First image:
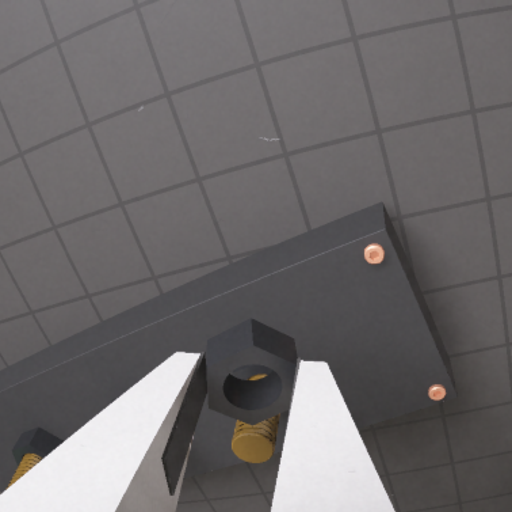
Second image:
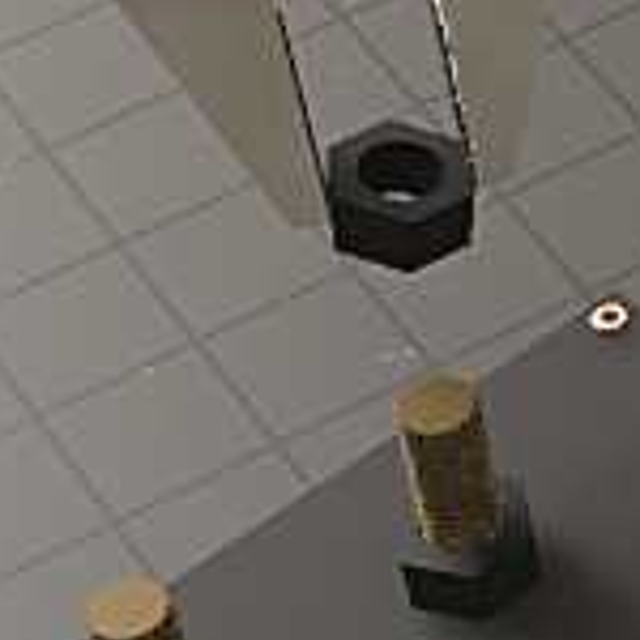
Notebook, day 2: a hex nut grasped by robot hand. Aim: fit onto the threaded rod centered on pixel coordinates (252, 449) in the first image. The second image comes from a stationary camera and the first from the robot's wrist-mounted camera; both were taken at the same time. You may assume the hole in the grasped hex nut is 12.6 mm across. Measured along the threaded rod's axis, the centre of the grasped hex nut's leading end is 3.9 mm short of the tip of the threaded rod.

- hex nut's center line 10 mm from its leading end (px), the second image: (401, 171)
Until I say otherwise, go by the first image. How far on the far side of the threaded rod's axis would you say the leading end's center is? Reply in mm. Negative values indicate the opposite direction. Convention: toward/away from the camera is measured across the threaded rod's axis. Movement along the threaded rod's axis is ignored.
-33.0
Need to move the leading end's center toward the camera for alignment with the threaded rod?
no
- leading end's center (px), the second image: (398, 223)
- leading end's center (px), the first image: (250, 358)
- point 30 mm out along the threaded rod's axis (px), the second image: (400, 251)
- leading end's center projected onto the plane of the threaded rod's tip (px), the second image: (402, 242)
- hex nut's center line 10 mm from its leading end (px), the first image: (252, 387)
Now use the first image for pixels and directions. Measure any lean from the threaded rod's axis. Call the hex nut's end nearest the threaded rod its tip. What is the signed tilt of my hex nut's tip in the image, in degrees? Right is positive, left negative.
-11.2°
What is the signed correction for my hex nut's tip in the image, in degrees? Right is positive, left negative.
11.2°
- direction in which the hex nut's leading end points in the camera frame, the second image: [-0.18, 0.69, 0.70]
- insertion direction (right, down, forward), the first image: [0.02, -0.55, 0.83]
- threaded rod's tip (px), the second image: (435, 404)
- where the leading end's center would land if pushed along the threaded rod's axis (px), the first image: (253, 348)
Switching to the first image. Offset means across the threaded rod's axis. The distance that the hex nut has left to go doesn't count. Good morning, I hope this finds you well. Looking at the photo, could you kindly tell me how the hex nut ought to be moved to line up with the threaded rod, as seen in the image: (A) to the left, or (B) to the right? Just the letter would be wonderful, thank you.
B
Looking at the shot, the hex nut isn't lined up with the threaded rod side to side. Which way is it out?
Left
